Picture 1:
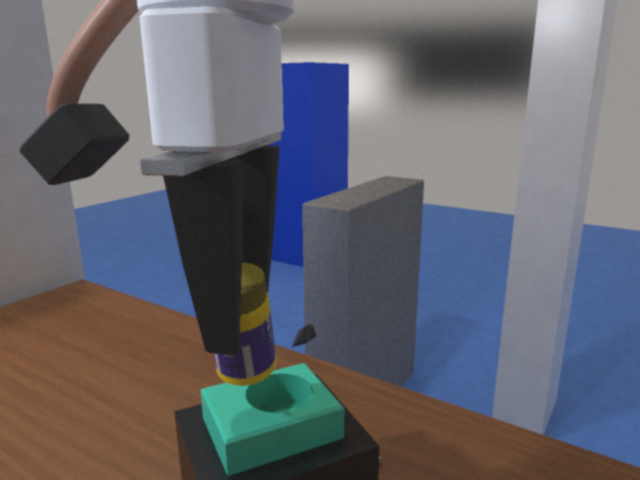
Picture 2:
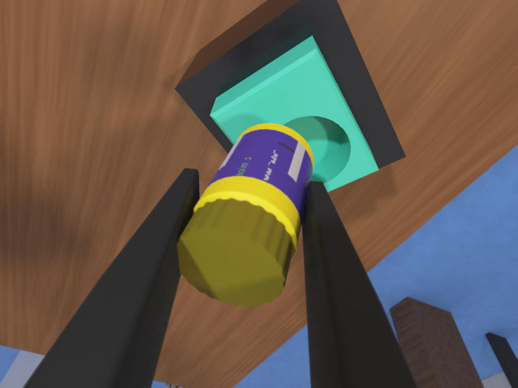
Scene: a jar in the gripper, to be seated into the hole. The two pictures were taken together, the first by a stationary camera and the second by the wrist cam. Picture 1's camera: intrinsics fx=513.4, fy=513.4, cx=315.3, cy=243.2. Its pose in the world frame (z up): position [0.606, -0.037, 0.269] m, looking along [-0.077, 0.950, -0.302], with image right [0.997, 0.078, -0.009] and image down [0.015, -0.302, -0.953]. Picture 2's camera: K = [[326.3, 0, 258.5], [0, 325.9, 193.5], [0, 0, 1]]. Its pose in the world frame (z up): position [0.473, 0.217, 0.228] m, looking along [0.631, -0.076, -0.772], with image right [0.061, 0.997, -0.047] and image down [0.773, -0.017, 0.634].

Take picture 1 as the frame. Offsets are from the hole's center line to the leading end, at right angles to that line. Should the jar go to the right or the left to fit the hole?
It should go to the right.
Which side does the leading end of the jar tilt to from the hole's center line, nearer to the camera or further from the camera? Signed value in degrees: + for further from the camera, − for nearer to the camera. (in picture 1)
11
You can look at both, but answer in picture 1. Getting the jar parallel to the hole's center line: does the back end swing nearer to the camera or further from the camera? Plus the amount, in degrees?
11 deg further
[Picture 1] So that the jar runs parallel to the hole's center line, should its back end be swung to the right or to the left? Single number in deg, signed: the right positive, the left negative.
4
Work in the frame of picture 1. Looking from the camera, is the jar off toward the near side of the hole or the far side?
Near side
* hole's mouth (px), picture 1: [279, 391]
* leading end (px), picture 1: [247, 366]
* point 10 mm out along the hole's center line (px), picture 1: [279, 377]
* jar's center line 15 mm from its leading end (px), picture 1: [243, 346]
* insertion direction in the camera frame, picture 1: [0.01, 0.95, 0.30]
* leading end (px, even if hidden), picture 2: [273, 158]
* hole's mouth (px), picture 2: [308, 154]
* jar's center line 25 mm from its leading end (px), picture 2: [258, 195]
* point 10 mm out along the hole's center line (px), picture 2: [309, 165]
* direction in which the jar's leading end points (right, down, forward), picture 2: [0.25, -0.60, 0.76]
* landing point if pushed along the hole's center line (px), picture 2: [274, 127]
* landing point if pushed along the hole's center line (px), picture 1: [249, 407]
